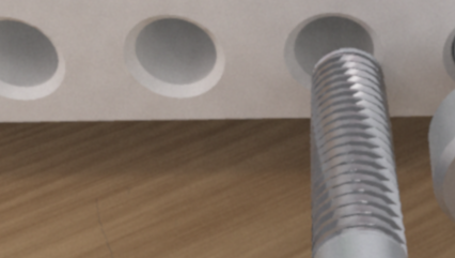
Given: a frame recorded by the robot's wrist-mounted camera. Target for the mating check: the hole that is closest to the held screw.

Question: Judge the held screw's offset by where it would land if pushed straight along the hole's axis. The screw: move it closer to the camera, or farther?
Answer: Closer
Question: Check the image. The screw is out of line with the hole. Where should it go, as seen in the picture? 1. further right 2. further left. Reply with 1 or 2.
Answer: 2
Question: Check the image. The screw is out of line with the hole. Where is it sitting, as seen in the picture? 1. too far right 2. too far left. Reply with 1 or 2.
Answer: 1
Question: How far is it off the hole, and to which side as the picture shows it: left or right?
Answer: 3.1 mm to the right
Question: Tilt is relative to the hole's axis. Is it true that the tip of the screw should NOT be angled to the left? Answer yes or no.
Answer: yes
